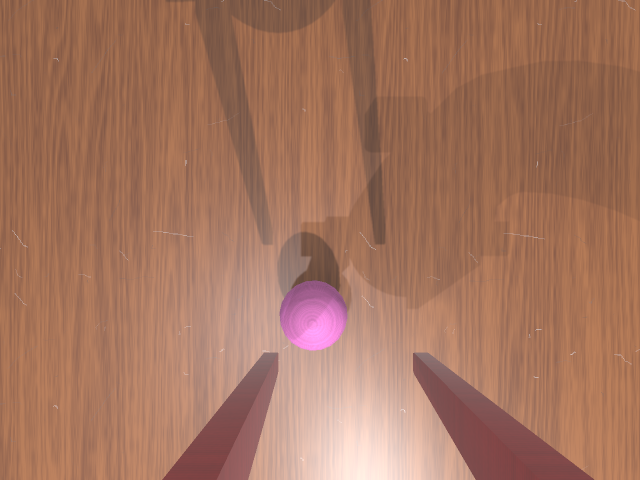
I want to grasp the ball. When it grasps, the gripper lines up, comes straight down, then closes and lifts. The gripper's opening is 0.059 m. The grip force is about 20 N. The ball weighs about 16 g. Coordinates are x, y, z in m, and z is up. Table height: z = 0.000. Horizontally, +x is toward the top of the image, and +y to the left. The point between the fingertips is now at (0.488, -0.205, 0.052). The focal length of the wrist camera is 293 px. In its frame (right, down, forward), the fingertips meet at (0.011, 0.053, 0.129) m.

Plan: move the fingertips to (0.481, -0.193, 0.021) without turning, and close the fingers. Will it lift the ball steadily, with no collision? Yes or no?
No
